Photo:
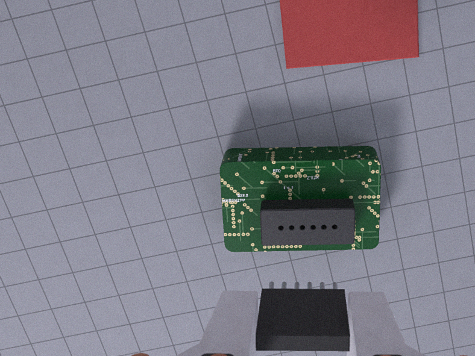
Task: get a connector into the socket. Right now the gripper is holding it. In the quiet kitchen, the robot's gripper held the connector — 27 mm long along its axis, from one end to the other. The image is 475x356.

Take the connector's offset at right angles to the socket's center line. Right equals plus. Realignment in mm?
1.8 mm
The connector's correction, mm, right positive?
1.8 mm
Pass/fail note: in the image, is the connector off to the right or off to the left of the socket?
Off to the left
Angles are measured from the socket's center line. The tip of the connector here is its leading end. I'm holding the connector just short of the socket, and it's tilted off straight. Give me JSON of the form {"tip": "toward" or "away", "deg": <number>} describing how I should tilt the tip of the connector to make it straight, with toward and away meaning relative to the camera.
{"tip": "toward", "deg": 5}
